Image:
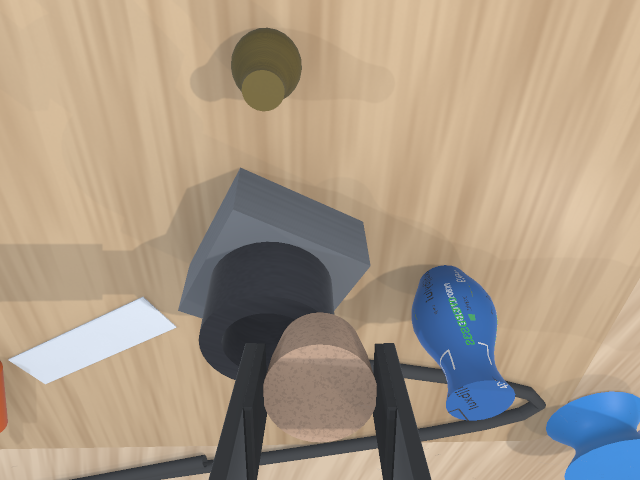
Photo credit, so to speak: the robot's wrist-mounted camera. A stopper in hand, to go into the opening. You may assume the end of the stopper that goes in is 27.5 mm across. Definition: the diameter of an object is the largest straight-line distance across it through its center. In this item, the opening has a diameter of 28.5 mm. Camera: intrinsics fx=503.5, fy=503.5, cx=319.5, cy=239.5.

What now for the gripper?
Swing the stopper's tail end 3 degrees right and 20 degrees farther from the camera, pivoting on its leading end. Shift the stopper 15.7 mm left and 5.5 mm farther from the camera. Then slide it straight in.
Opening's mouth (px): (268, 345)
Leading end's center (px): (320, 349)
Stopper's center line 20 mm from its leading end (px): (320, 390)
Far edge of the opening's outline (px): (269, 373)
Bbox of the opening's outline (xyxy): [221, 313, 313, 373]
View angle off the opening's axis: 50 degrees
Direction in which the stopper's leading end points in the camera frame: [0.00, -0.32, 0.95]
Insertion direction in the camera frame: [-0.03, -0.62, 0.78]
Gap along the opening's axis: 6.1 mm
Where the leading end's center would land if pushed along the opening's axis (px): (319, 333)
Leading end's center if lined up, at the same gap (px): (267, 361)
